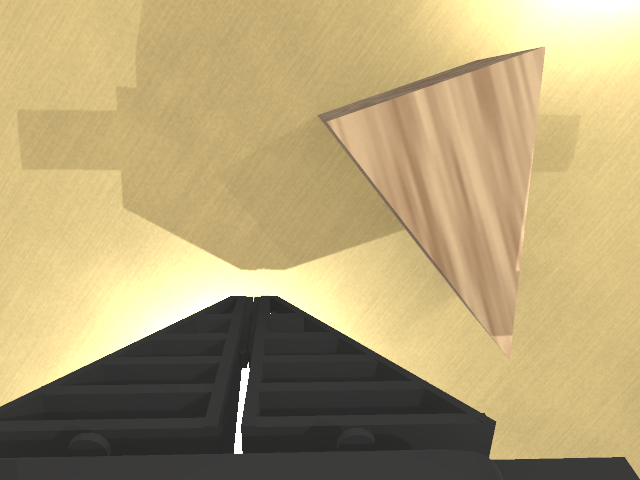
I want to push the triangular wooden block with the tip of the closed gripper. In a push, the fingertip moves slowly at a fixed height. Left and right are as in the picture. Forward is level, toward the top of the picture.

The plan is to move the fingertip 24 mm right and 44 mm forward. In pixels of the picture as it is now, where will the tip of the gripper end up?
(363, 105)

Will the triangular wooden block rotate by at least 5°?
Yes

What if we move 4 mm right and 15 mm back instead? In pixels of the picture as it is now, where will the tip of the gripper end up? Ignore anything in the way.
(272, 362)

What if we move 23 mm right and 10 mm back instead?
(354, 344)

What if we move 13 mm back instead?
(255, 356)
